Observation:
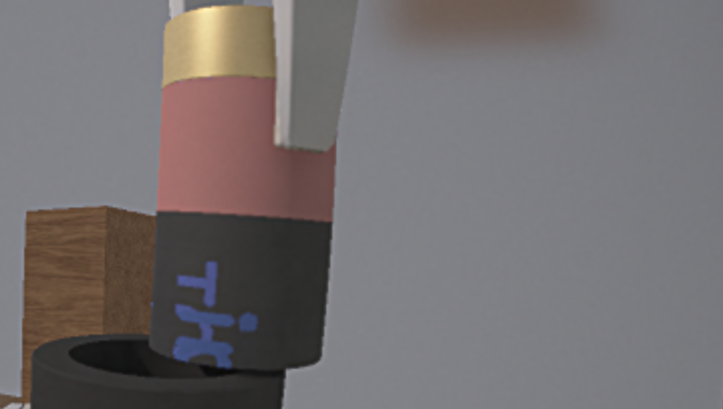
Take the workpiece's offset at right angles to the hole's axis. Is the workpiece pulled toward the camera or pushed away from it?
pushed
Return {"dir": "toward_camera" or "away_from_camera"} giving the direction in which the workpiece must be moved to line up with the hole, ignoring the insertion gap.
{"dir": "toward_camera"}
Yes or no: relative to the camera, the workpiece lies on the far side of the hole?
Yes
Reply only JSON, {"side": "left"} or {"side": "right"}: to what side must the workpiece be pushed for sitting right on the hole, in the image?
{"side": "left"}
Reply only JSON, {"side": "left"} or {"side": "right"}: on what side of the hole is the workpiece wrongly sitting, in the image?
{"side": "right"}
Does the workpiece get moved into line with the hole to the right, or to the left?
left
